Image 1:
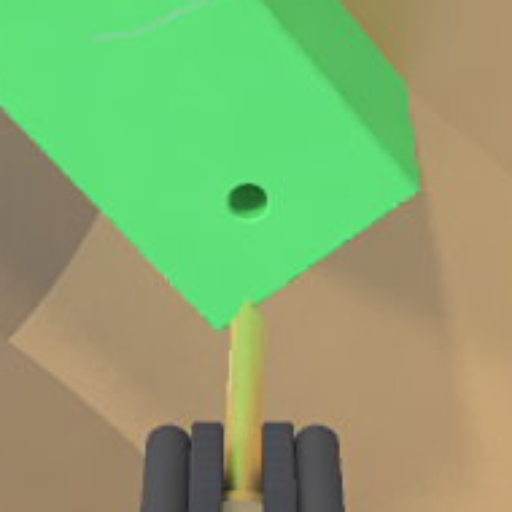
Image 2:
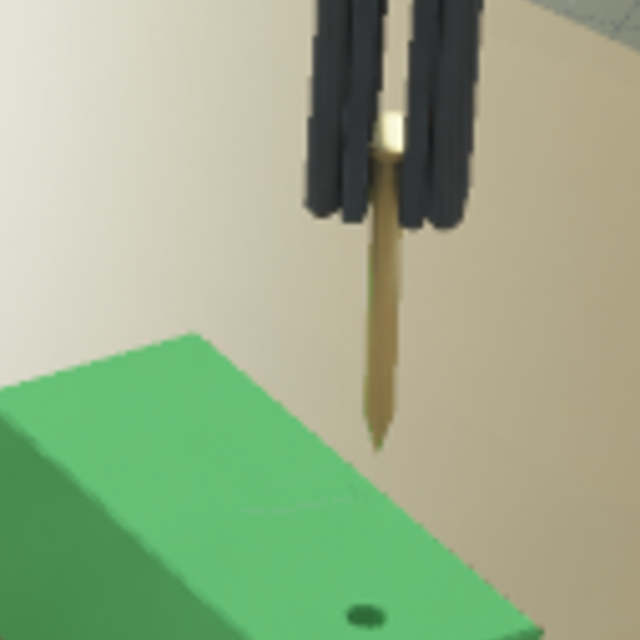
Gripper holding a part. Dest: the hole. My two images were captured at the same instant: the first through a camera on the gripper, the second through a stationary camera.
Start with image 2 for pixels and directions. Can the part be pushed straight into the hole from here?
Yes. It's lined up and straight, so slide it straight in.
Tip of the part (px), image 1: (248, 300)
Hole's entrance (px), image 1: (248, 202)
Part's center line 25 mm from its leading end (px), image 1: (243, 477)
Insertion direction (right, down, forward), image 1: [0.01, -0.60, 0.80]
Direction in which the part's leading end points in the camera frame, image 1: [0.02, -0.60, 0.80]
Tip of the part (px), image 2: (377, 452)
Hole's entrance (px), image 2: (367, 615)
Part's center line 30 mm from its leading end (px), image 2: (389, 150)
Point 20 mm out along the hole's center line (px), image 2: (376, 421)
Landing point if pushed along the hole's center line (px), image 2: (369, 617)
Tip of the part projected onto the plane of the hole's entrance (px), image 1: (250, 205)
